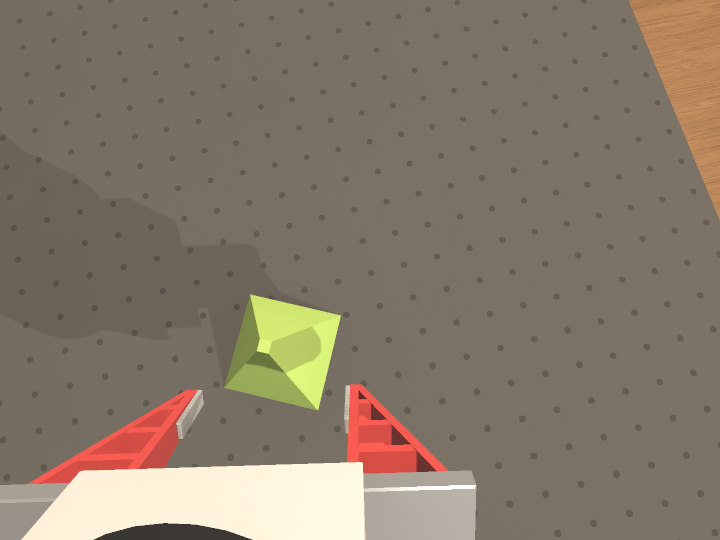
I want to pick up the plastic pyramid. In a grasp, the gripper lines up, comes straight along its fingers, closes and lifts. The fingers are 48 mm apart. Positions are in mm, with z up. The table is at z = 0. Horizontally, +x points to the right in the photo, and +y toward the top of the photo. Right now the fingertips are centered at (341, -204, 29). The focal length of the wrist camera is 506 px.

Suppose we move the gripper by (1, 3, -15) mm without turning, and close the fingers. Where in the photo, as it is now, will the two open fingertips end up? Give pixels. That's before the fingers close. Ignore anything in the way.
(217, 387) and (348, 383)

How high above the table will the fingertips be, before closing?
15 mm

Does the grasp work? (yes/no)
no

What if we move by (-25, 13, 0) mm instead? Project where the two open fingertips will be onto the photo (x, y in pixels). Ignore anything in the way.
(133, 358) and (273, 353)

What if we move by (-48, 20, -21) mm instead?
(99, 341) and (223, 337)

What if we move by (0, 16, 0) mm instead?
(206, 347) and (346, 343)

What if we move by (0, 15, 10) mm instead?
(196, 350) and (344, 345)
